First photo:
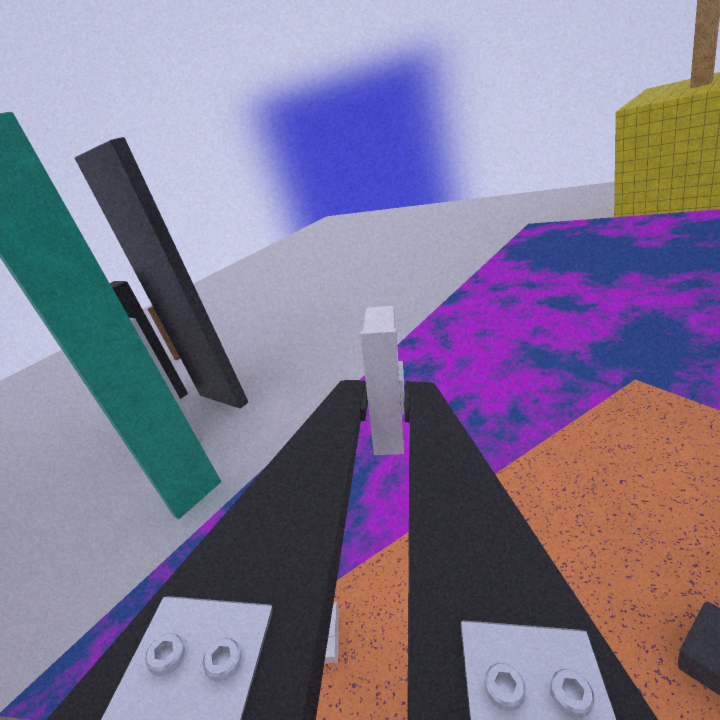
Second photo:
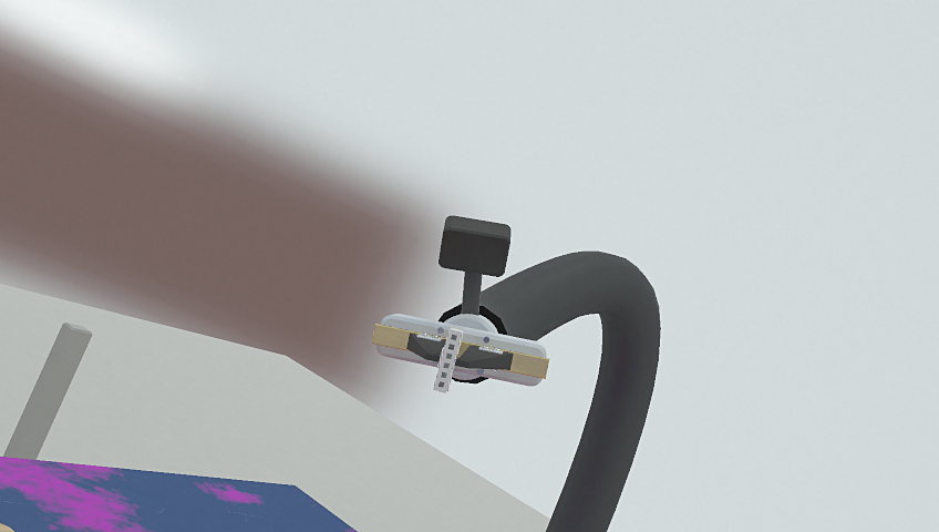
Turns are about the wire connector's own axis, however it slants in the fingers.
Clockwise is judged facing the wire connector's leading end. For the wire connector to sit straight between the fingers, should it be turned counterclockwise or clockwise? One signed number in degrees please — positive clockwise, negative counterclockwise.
-4.0
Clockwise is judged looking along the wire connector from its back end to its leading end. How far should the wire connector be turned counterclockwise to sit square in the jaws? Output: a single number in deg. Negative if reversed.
-4.0
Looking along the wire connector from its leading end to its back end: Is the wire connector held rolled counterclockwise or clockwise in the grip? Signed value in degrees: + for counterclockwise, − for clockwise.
-4.0
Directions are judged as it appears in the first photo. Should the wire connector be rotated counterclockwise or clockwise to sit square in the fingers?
clockwise
